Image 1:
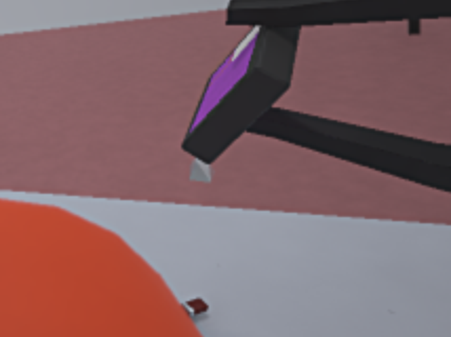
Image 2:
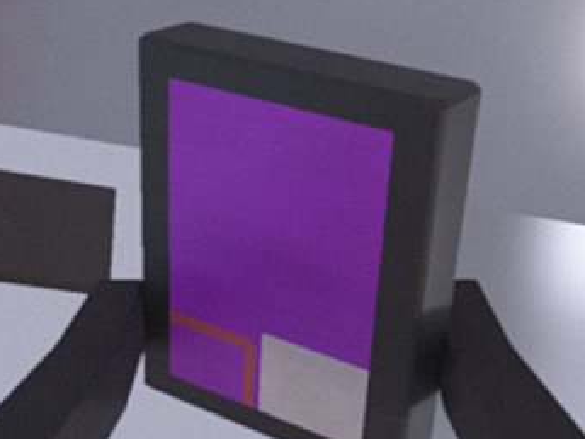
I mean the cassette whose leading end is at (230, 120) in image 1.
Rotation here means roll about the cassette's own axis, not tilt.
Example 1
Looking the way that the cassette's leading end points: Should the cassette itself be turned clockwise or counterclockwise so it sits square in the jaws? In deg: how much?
Clockwise, 30.8°
